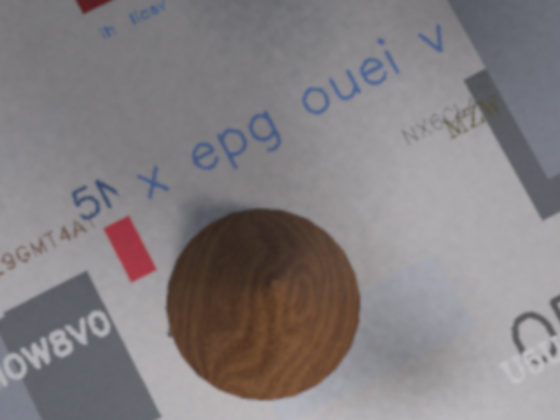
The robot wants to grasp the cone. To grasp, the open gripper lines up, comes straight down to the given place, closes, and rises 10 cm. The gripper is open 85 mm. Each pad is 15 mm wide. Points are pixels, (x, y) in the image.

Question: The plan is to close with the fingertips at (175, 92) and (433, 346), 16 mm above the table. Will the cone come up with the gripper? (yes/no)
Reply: no
